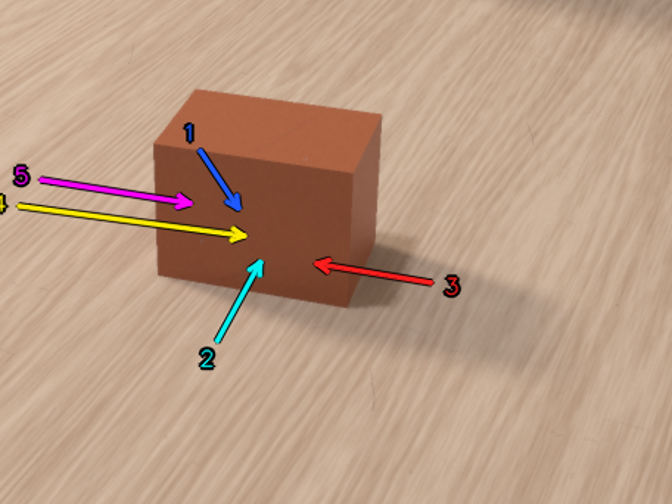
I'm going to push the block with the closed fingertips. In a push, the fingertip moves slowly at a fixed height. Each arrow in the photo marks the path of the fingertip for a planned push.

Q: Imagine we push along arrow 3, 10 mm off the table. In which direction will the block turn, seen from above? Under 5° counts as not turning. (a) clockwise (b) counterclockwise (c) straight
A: a
